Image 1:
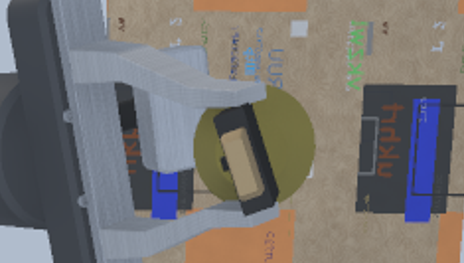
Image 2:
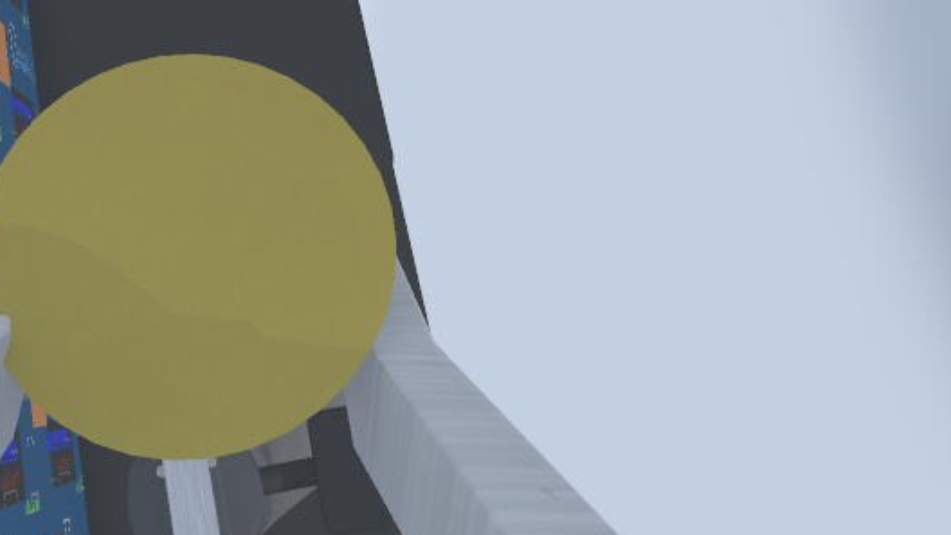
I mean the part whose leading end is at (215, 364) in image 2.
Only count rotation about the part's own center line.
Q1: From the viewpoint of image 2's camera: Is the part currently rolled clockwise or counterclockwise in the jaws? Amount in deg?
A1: clockwise, 11 degrees
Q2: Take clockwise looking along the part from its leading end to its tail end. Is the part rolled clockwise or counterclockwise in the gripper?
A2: counterclockwise
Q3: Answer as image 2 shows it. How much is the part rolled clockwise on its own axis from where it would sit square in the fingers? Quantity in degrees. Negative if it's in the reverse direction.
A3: 11
